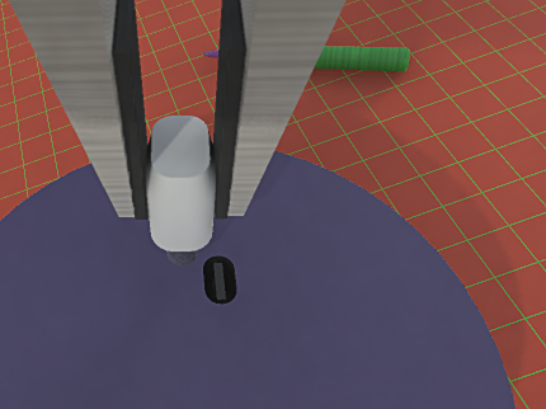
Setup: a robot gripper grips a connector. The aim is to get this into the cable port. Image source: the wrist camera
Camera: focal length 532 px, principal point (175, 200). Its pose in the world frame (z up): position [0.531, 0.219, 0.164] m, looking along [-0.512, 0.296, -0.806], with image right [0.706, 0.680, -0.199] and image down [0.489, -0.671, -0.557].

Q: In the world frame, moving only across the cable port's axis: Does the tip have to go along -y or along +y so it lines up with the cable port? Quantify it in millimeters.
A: +y, 2.1 mm

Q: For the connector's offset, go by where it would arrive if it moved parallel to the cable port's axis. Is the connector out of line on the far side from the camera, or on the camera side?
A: On the far side from the camera, 4.8 mm.

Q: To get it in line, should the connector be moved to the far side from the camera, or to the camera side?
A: To the camera side, 4.8 mm.

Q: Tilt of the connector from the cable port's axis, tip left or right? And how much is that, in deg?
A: 0.0°

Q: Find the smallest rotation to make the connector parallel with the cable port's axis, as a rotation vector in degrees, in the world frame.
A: [0, 0, 0]

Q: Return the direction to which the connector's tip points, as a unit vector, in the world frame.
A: [-0.13, -0.13, -0.98]

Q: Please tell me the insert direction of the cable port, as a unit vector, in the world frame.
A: [-0.13, -0.13, -0.98]

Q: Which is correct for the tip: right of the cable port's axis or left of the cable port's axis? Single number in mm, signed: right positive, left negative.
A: -9.2

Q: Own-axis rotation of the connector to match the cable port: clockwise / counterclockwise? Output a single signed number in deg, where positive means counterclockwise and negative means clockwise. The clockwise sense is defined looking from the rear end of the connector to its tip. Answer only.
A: 2.0
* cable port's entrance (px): (219, 279)
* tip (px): (181, 242)
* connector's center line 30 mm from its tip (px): (180, 159)
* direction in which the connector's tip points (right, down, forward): [0.02, 0.57, 0.82]
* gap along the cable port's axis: 7.6 mm
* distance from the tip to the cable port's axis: 10.4 mm
